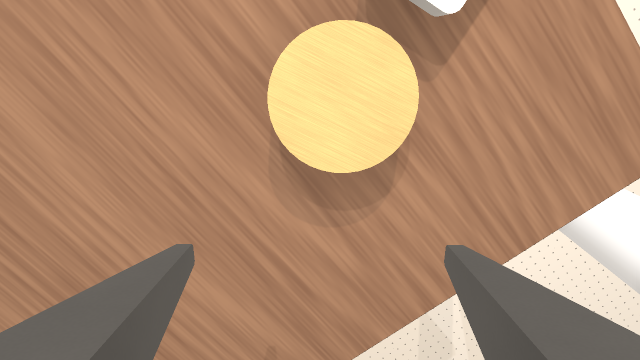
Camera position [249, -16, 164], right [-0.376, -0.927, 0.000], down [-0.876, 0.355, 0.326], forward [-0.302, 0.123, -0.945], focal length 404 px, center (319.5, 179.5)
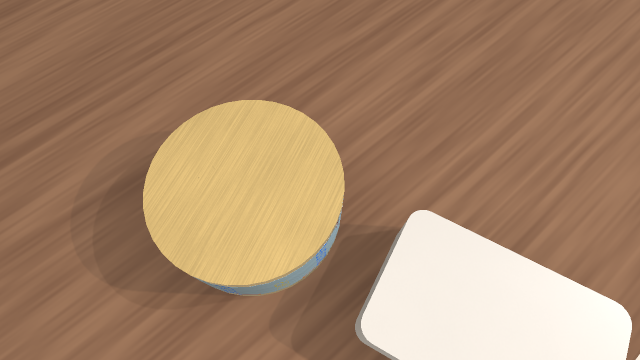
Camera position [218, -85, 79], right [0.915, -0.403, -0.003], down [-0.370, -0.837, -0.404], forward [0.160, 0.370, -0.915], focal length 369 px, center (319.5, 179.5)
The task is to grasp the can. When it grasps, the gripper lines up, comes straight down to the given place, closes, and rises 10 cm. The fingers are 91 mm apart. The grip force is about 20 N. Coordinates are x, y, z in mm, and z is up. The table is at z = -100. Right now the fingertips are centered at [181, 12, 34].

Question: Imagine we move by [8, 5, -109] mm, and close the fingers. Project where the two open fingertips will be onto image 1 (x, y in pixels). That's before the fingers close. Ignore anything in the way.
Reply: [232, 156] and [380, 156]

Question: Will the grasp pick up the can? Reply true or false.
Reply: false
